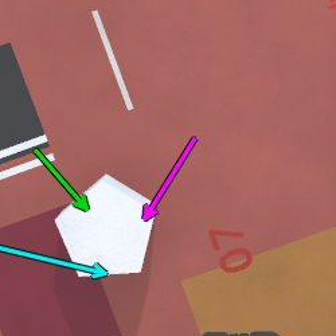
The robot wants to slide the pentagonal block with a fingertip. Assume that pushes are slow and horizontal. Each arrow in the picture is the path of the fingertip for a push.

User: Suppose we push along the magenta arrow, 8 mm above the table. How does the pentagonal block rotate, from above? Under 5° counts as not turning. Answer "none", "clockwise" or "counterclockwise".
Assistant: clockwise
